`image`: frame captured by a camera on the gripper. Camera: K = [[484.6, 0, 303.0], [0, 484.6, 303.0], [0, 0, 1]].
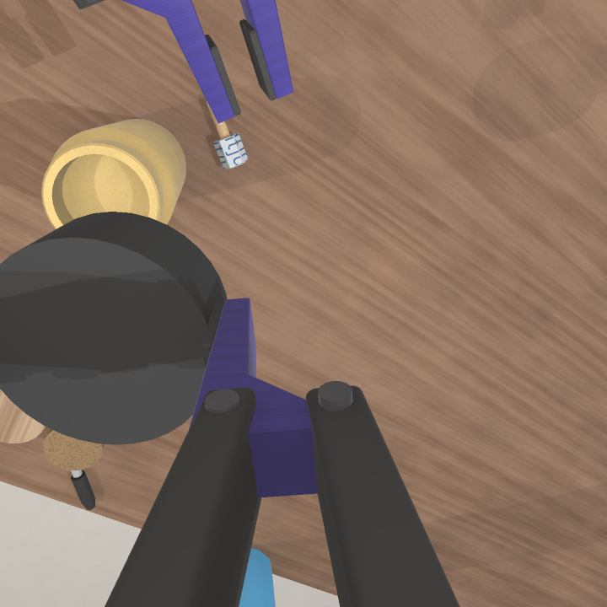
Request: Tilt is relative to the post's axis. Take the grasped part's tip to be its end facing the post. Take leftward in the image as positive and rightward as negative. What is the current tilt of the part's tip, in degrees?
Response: -10.1°

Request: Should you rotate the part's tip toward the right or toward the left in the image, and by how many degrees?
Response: Toward the left, 10.1°

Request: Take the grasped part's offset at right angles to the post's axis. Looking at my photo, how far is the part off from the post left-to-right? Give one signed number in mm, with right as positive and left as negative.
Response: +22 mm

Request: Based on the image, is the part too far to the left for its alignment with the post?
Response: No

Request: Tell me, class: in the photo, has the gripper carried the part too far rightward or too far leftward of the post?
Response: It has carried it too far rightward.

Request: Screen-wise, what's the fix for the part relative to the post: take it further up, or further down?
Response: Take it further up on the screen.
